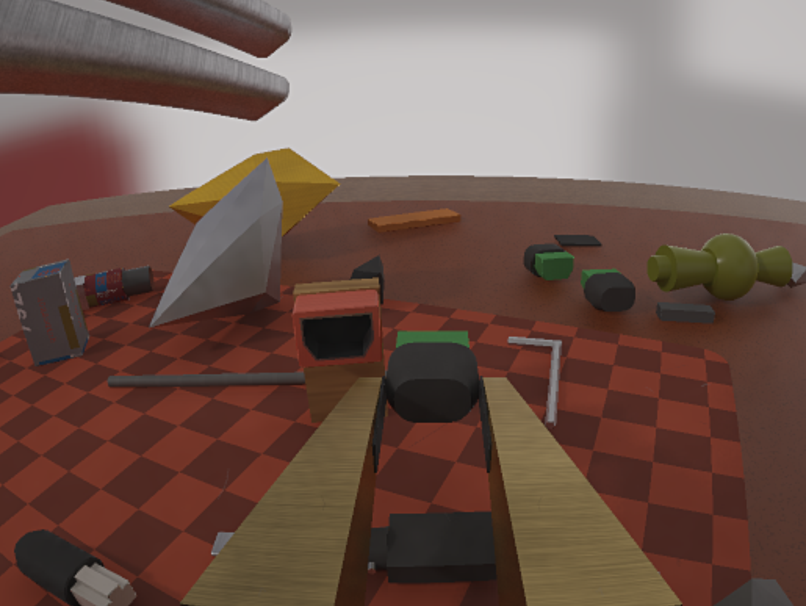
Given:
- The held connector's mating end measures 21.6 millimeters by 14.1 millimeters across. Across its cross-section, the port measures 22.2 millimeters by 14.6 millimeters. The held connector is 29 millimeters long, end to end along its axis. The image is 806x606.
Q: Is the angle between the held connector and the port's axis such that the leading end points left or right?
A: Right
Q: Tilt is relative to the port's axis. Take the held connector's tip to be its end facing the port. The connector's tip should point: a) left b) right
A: a
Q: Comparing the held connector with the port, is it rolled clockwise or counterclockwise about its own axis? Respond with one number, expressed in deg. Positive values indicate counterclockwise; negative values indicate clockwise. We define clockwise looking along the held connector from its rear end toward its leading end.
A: -1
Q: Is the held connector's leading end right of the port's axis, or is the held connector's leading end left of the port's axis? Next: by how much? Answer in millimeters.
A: Right, 29.8 mm
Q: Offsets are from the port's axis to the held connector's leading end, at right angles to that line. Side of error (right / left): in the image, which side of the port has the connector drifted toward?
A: Right
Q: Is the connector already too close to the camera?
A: No
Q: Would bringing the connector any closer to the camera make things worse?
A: No
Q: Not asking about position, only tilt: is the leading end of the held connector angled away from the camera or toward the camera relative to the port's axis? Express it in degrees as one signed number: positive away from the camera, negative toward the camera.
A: 0
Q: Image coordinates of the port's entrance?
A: [337, 337]
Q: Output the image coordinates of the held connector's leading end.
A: [432, 351]
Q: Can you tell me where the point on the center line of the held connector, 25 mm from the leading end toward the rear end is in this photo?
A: [432, 393]
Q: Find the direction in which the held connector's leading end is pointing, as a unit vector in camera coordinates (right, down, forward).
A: [0.00, -0.48, 0.88]
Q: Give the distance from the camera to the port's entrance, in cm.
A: 18.4 cm
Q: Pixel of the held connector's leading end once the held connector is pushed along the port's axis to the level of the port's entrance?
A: [429, 338]
